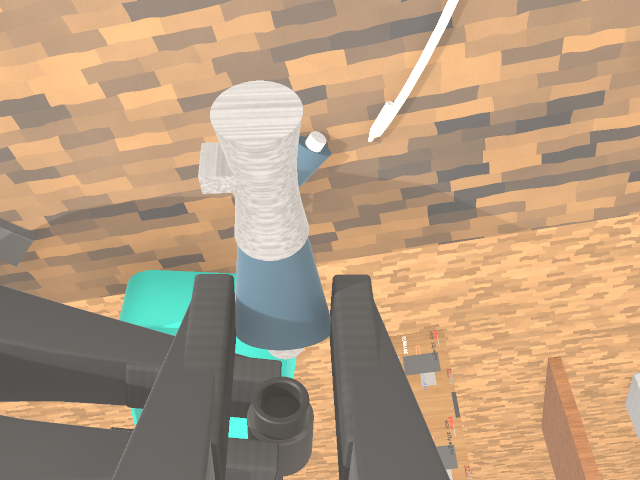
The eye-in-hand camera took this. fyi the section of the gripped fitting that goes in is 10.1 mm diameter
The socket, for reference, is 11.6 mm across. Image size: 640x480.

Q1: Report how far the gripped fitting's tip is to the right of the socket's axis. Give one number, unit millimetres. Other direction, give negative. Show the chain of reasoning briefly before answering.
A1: Leading end at (285, 341), socket at (280, 398)
Gap along the axis ≈ 19.9 mm
Pushed straight in, it lands at (285, 390)
Its miss has a component of 4.8 px right
Scale that way ≈ 3.69 px/mm
Offset = 4.8 / 3.69 = 1.3 mm
=> 1.3

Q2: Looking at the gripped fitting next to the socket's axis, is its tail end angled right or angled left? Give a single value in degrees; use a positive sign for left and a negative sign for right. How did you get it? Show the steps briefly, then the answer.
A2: Leading end at (285, 341)
50 mm back along its center line: (270, 219)
If it were straight, that would be at (287, 177)
The difference has a component of 16.6 px left
At about 5.1 px/mm, that's 16.6 / 5.1 = 3.3 mm
Its tail end leans asin(3.3 / 50) = 4° that way, so its leading end points right
=> 4

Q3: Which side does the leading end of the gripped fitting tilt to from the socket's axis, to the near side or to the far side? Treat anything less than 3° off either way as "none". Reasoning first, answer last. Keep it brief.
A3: Leading end at (285, 341)
50 mm back along its center line: (270, 219)
If it were straight, that would be at (287, 177)
The difference has a component of 35.6 px to the near side
At about 3.0 px/mm, that's 35.6 / 3.0 = 11.9 mm
Its tail end leans asin(11.9 / 50) = 14° that way, so its leading end points to the far side
=> far side

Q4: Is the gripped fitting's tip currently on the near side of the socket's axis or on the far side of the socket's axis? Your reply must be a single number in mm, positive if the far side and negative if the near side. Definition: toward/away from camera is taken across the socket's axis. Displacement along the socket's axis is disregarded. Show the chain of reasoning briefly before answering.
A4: Leading end at (285, 341), socket at (280, 398)
Gap along the axis ≈ 19.9 mm
Pushed straight in, it lands at (285, 390)
Its miss has a component of 8.1 px to the far side
Scale that way ≈ 3.04 px/mm
Offset = 8.1 / 3.04 = 2.7 mm
=> 2.7

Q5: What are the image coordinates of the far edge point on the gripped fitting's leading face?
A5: (285, 325)

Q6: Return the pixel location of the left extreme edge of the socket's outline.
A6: (259, 398)

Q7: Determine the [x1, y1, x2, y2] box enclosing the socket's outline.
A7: [259, 381, 301, 416]

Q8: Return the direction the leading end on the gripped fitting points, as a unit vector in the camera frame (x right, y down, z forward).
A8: [0.02, 0.59, 0.80]

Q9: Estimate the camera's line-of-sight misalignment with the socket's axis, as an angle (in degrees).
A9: 36°

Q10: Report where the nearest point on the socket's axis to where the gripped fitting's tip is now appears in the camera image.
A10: (280, 350)
